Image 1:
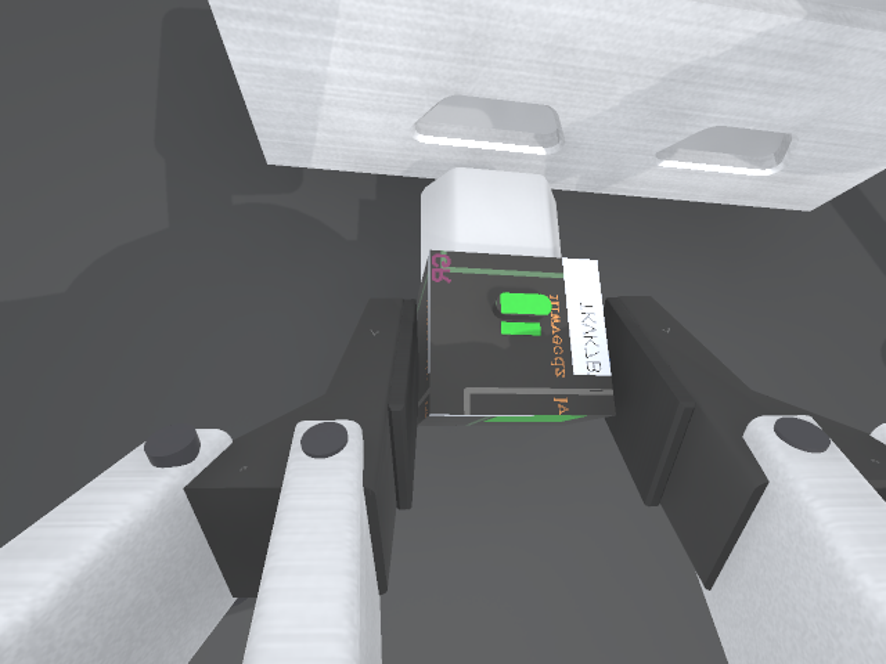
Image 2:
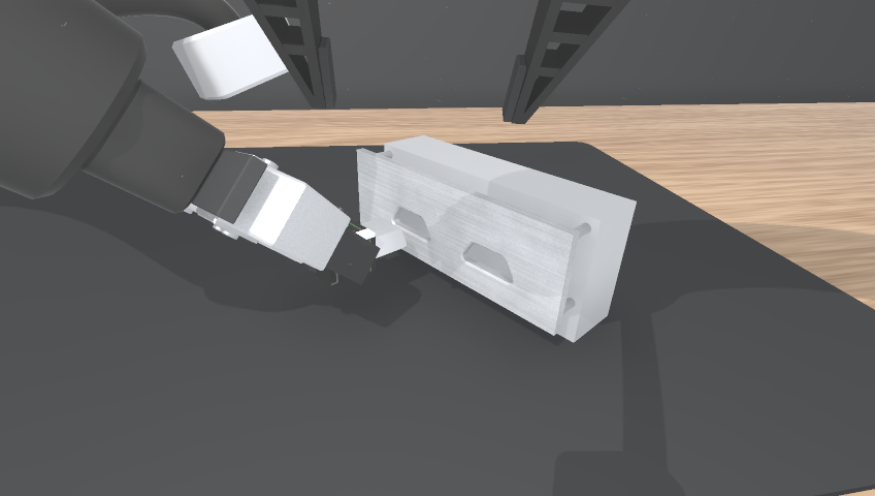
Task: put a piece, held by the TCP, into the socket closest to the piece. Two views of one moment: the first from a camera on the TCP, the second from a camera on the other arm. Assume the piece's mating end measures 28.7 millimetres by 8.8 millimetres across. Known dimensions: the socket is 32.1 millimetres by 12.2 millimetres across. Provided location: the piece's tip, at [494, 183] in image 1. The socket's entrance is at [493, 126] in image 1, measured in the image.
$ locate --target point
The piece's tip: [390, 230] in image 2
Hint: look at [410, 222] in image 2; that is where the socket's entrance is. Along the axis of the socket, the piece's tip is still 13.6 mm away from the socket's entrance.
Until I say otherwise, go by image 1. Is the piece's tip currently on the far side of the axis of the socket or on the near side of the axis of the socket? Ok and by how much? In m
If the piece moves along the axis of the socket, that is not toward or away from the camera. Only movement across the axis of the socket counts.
far side, 0.0003 m
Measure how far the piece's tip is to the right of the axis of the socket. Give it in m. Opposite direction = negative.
-0.0004
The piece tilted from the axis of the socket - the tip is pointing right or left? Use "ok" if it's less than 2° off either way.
ok
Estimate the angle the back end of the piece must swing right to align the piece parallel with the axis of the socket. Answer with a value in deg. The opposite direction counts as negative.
0
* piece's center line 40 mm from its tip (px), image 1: [504, 381]
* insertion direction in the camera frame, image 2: [0.73, -0.30, 0.62]
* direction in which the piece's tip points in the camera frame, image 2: [0.72, -0.29, 0.62]
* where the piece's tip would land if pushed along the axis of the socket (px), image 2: [409, 223]
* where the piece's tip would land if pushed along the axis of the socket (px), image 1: [491, 127]
